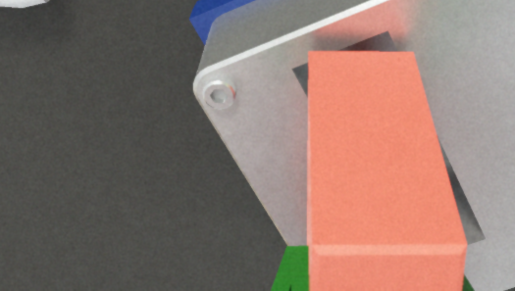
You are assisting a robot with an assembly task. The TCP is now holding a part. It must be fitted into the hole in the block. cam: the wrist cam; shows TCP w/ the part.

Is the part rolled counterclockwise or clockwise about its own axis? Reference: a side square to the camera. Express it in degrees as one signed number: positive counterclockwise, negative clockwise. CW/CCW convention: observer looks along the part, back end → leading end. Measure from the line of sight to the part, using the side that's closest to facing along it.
-7
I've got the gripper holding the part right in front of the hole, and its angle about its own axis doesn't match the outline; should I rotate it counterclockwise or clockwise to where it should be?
Rotate it 26° counterclockwise.
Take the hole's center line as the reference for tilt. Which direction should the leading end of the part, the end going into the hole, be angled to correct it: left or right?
right
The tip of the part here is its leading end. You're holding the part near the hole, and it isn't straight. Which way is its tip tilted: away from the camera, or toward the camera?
away
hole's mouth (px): (394, 158)
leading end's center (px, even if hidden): (355, 172)
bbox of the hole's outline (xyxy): [291, 30, 485, 267]
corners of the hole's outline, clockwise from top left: (291, 68), (388, 30), (485, 239), (399, 267)
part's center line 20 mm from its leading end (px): (362, 234)
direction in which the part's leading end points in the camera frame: [-0.03, -0.45, 0.89]
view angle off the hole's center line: 36°
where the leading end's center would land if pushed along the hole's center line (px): (355, 159)
